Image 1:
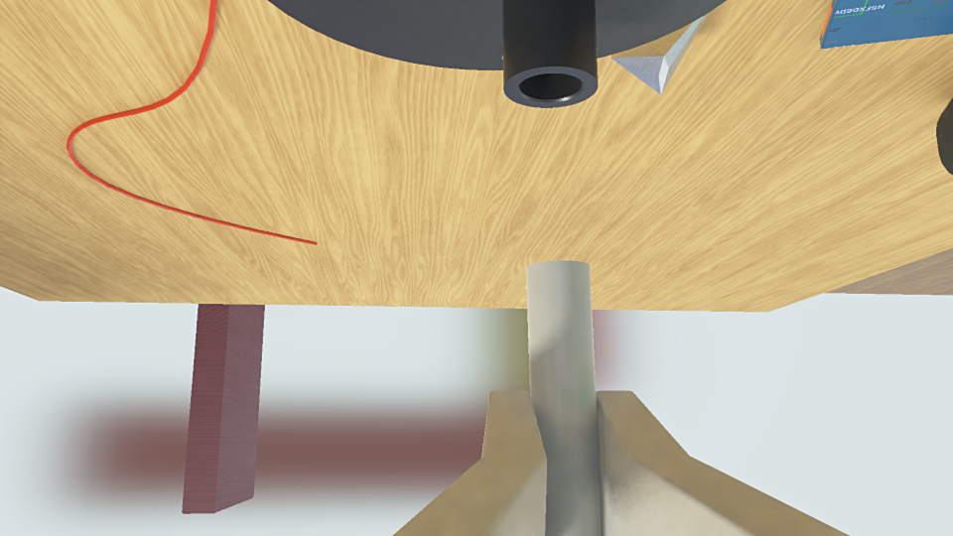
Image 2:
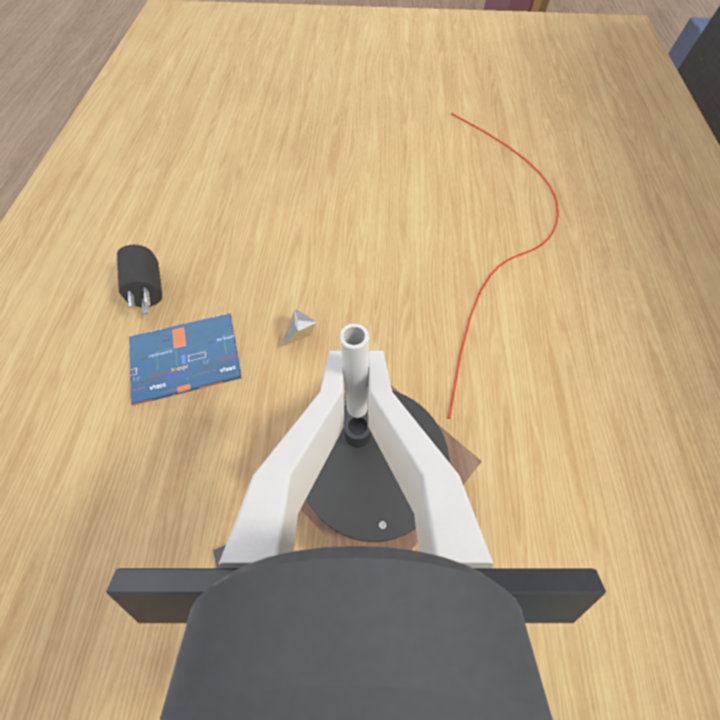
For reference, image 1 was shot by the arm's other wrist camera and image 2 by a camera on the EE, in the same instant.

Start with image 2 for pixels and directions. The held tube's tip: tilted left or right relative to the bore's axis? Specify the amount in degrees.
1° right

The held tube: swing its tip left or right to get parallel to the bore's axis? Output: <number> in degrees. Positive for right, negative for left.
-1

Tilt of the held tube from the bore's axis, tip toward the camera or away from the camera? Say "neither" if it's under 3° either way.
neither

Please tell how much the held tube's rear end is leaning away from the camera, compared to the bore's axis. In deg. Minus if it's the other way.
1

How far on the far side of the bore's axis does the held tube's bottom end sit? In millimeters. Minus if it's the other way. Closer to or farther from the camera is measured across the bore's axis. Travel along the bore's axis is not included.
-1

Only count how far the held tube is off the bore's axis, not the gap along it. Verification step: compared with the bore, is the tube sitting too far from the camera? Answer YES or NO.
NO

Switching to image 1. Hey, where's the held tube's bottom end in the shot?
(557, 266)

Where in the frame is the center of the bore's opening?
(550, 88)

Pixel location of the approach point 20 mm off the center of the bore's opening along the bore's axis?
(553, 202)

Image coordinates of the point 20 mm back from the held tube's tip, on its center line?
(562, 394)

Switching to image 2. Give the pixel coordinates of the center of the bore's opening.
(357, 425)

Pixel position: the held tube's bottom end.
(357, 407)

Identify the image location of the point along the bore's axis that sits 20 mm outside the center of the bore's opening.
(358, 413)

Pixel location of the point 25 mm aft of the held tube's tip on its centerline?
(356, 386)

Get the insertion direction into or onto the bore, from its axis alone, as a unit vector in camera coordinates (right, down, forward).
[0.00, 0.46, 0.89]

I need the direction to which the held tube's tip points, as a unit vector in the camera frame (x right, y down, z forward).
[0.02, 0.48, 0.88]

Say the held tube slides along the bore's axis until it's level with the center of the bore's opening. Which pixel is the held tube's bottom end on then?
(357, 426)

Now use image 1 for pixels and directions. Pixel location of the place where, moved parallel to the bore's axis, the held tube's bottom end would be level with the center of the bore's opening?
(553, 86)

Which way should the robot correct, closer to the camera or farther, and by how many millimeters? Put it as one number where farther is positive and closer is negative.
+1 mm

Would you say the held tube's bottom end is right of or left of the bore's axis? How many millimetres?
1 mm right
